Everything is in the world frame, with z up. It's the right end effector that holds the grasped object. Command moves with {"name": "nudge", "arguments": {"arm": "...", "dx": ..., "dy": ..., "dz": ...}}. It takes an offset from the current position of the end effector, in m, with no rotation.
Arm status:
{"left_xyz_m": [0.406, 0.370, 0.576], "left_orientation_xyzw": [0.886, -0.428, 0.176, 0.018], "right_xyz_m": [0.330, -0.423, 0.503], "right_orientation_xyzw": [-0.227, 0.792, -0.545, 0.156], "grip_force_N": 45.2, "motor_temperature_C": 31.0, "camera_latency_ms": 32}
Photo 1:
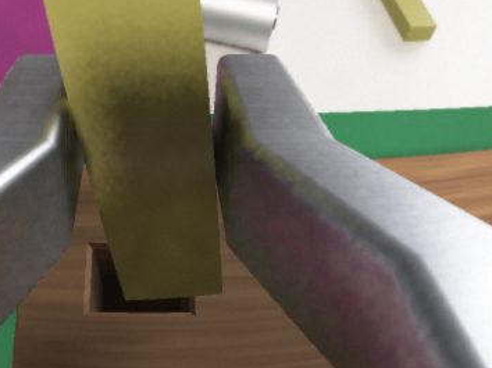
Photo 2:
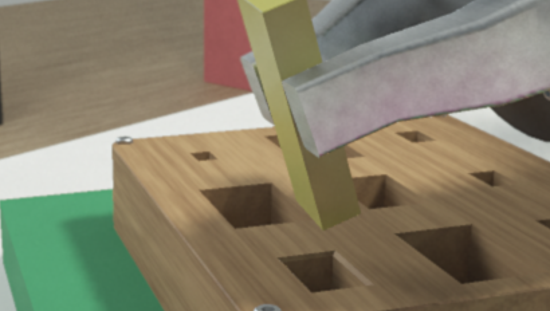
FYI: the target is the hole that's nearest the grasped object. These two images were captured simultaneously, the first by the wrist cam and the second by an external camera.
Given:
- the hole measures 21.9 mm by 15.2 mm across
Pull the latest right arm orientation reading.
[-0.227, 0.792, -0.545, 0.156]
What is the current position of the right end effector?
[0.330, -0.423, 0.503]
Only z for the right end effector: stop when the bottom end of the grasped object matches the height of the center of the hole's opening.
{"name": "nudge", "arguments": {"arm": "right", "dx": 0.000, "dy": 0.000, "dz": -0.015}}
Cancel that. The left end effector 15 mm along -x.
{"name": "nudge", "arguments": {"arm": "left", "dx": -0.015, "dy": 0.000, "dz": 0.000}}
